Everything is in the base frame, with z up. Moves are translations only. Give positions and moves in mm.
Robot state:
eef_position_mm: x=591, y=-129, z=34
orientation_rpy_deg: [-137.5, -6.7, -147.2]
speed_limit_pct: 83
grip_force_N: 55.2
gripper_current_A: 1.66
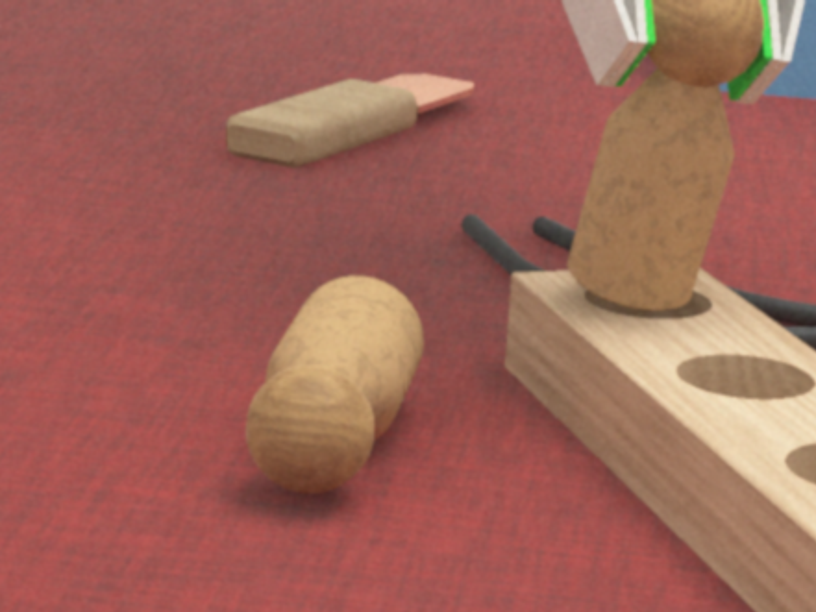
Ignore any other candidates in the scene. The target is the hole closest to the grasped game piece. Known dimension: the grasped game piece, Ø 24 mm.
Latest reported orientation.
[-137.5, -6.7, -147.2]
